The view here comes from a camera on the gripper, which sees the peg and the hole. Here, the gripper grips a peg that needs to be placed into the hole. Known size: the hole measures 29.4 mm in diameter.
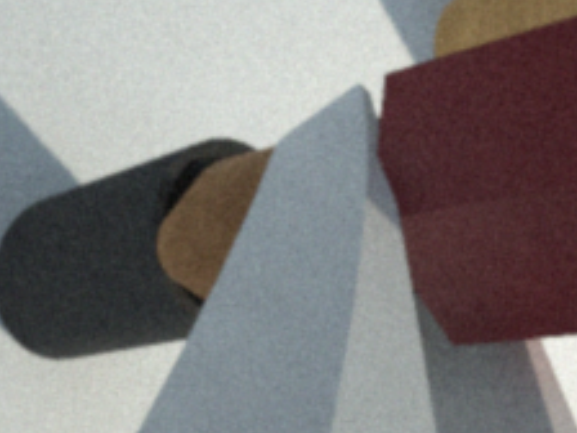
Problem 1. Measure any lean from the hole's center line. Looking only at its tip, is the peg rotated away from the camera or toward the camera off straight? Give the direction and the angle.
Toward the camera, 2°
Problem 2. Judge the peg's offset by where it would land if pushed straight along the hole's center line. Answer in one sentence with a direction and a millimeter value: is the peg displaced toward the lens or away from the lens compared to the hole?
It is displaced 11 mm toward the lens.
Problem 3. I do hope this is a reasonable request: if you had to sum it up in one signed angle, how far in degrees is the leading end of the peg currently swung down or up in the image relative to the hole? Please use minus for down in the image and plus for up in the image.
+2°
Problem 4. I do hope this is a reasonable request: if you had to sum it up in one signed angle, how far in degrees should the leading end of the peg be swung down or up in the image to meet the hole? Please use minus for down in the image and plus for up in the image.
-2°
